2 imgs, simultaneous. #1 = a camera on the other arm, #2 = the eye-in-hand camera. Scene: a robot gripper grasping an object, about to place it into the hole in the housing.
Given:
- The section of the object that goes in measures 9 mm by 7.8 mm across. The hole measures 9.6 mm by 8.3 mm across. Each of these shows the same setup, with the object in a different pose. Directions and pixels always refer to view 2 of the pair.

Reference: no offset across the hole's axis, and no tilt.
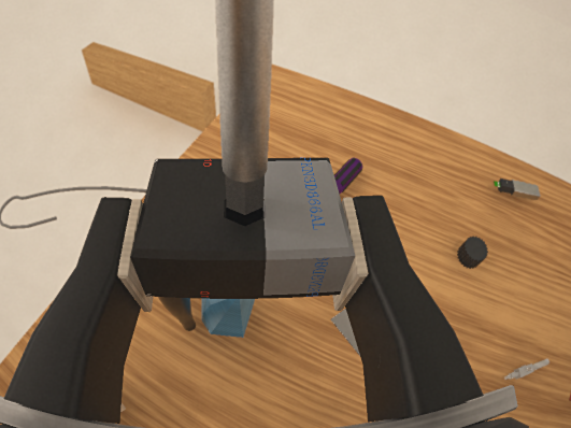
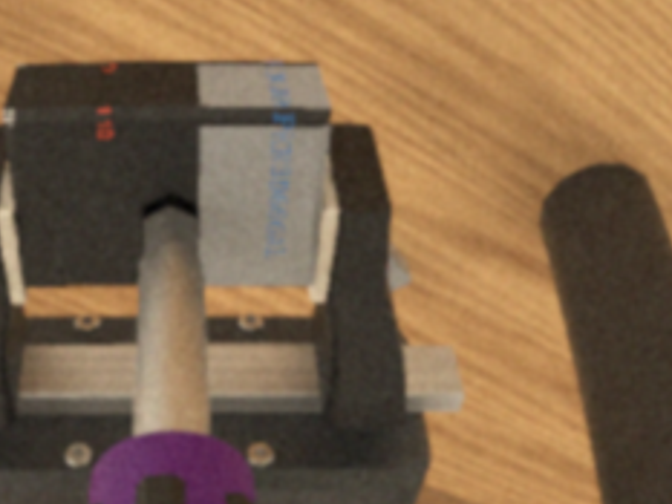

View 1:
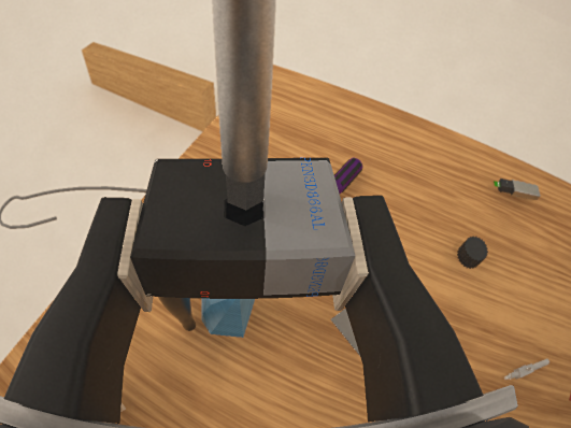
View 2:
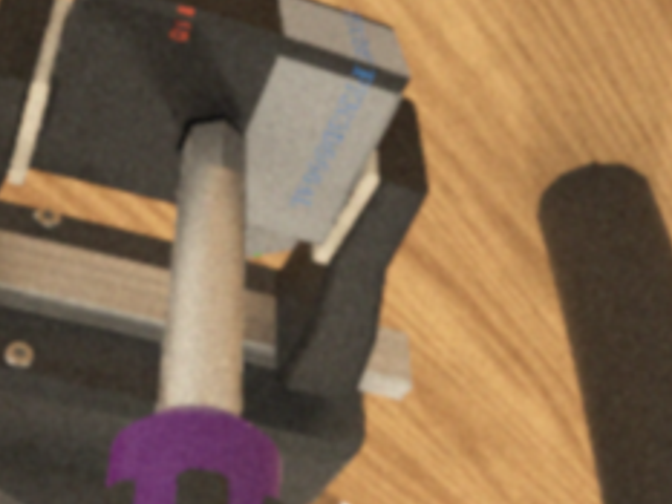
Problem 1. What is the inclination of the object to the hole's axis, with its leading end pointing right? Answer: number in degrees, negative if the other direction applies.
+2.8

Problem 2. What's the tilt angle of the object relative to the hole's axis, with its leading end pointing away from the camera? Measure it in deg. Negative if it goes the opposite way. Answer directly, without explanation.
-7.4

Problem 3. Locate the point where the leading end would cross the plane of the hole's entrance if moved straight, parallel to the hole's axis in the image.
(215, 133)
